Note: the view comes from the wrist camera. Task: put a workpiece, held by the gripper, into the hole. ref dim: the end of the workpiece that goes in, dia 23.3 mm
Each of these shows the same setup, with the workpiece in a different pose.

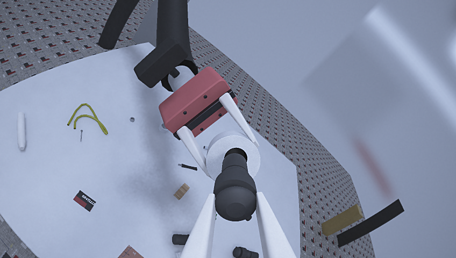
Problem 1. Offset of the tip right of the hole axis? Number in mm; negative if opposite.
-2.9
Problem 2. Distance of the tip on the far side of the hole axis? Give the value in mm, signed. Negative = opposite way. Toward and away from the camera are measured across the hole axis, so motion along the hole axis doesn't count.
0.5
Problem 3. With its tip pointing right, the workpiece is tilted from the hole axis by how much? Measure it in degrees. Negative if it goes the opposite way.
6
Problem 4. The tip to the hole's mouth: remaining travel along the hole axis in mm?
Hard to tell at this size: probably 6 to 27 mm. A closer look would settle it.

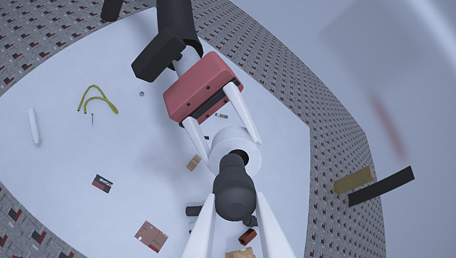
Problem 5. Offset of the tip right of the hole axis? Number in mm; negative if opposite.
-6.0
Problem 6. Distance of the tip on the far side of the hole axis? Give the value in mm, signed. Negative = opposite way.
-4.8
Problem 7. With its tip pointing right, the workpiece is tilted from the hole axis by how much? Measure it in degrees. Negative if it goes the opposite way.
-2
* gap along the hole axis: 16.8 mm

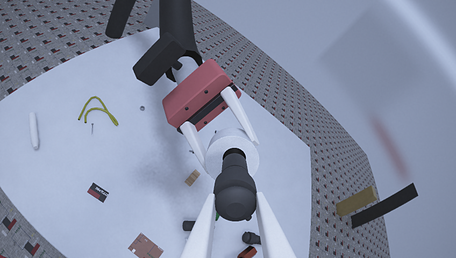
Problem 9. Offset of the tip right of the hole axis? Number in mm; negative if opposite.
0.0
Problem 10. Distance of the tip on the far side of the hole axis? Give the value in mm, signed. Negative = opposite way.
0.0
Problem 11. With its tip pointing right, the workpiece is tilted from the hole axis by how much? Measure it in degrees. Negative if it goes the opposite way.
0
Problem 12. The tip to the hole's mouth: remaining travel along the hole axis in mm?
Hard to tell at this size: probably 7 to 28 mm. A closer look would settle it.

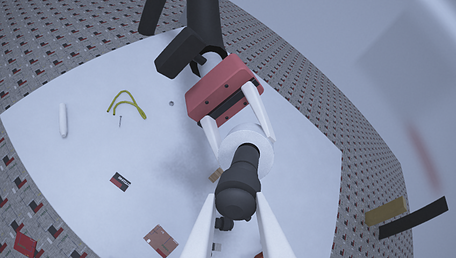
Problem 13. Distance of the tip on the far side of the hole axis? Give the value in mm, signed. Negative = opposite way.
-1.8
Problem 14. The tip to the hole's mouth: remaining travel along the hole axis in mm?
Hard to tell at this size: probably 3 to 24 mm. A closer look would settle it.

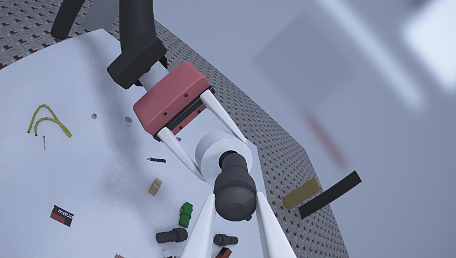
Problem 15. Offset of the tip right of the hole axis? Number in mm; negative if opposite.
0.1
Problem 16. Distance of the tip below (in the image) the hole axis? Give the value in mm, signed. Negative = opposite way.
-2.7
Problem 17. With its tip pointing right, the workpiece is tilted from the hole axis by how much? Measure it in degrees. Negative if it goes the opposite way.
19
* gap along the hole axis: 13.9 mm

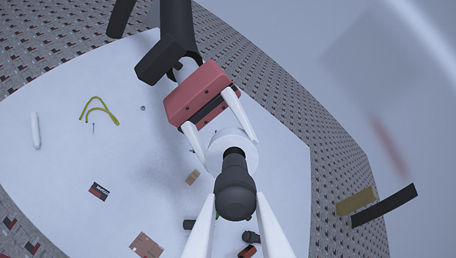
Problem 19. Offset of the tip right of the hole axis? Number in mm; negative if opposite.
0.1
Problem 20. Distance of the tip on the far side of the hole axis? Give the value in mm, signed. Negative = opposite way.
-0.2
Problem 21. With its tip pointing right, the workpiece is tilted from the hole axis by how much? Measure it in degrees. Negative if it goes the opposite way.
0
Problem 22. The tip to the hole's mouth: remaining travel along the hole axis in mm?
Hard to tell at this size: probably 11 to 33 mm. A closer look would settle it.

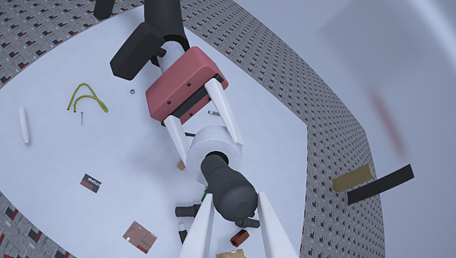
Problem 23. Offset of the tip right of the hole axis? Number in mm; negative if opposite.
-3.4
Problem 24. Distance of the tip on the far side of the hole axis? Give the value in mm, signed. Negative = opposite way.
1.1
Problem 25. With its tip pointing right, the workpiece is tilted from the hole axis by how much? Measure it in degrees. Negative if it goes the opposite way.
-19
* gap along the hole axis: 6.2 mm

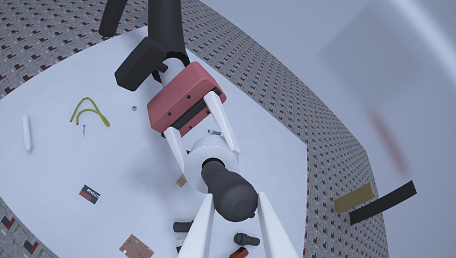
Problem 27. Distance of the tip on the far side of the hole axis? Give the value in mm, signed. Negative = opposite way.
-0.1
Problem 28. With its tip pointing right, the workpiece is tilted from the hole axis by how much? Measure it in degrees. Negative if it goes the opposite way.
-18
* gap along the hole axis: 8.2 mm
